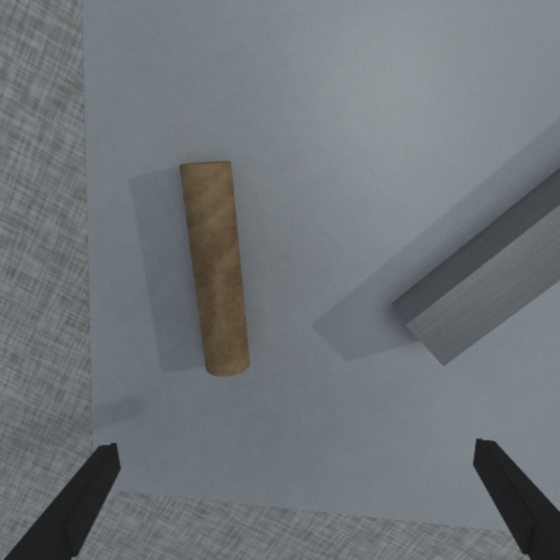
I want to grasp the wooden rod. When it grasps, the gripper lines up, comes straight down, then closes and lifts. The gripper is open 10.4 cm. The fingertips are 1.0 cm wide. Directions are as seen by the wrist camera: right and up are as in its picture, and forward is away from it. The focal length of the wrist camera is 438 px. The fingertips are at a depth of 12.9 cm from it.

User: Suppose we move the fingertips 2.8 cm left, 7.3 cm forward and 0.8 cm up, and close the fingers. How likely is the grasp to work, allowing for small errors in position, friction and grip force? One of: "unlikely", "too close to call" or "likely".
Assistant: too close to call

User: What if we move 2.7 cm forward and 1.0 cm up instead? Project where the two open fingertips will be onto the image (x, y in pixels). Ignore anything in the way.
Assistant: (147, 397) and (439, 393)

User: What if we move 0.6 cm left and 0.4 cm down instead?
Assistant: (100, 468) and (454, 465)

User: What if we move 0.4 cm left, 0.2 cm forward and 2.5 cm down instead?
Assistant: (109, 537) and (459, 535)

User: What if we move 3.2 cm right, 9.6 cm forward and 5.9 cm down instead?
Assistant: (249, 495) and (453, 493)

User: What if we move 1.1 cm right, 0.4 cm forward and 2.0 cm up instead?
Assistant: (161, 383) and (505, 378)
